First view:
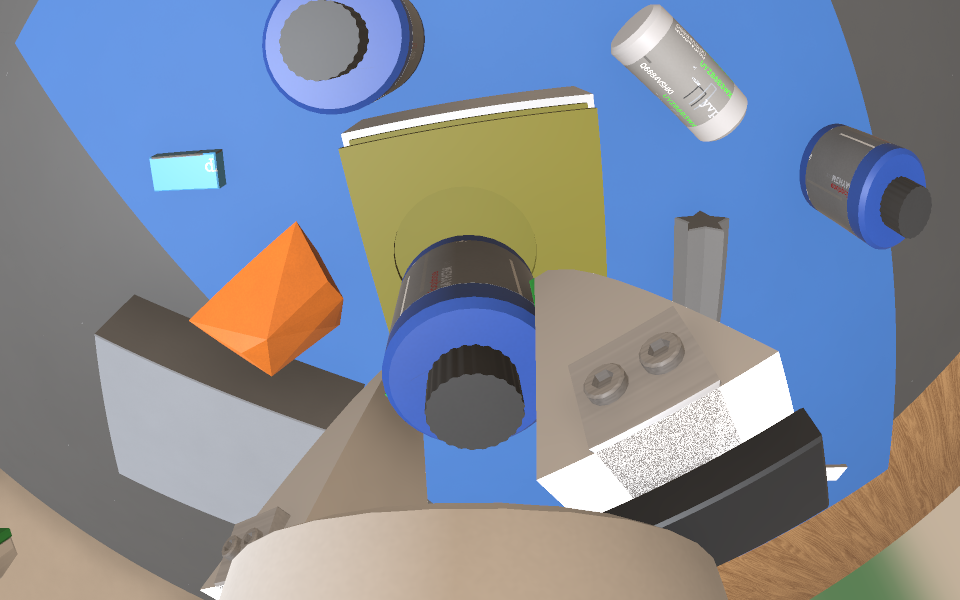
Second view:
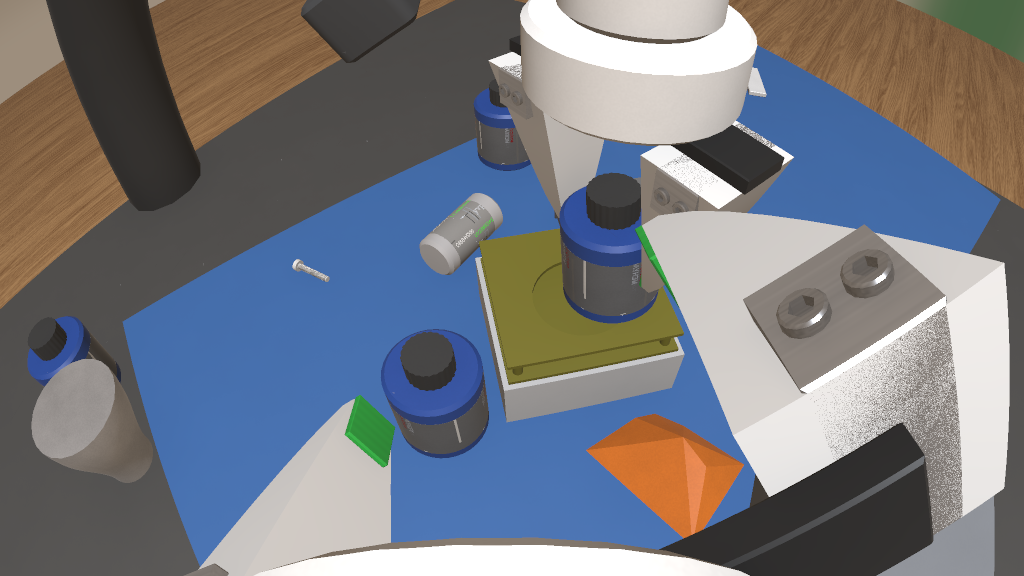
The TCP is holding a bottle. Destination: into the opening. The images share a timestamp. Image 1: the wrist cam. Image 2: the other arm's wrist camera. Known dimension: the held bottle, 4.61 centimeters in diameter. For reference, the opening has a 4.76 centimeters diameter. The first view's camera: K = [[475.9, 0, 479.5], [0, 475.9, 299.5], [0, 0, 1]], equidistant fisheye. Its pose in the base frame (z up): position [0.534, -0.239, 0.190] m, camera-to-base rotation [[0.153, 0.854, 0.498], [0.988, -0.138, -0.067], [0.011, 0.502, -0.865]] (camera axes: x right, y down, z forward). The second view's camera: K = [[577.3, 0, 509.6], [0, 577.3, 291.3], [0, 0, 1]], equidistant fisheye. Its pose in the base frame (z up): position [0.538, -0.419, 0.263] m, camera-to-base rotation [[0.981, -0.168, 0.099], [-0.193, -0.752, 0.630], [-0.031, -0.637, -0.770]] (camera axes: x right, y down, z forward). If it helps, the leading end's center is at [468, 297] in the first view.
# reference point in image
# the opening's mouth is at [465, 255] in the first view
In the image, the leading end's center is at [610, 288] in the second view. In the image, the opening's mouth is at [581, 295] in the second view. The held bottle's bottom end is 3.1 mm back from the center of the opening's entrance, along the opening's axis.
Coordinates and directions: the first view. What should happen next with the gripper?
Swing the bottle's back end 4.0° further from the camera, pivoting on its leading end. Shift the bottle 1.4 mm to the left and 14.2 mm nearer to the camera. Then slide it straight in.
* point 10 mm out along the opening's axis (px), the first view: [464, 269]
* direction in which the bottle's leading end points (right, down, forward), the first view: [-0.05, -0.44, 0.90]
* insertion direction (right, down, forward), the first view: [-0.01, -0.50, 0.86]
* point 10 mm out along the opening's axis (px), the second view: [582, 281]
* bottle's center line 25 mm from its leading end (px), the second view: [612, 251]
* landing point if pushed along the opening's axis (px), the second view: [610, 292]
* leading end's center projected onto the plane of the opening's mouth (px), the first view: [468, 293]
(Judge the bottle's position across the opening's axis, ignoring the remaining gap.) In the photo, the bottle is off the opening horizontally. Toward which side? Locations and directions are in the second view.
The right side
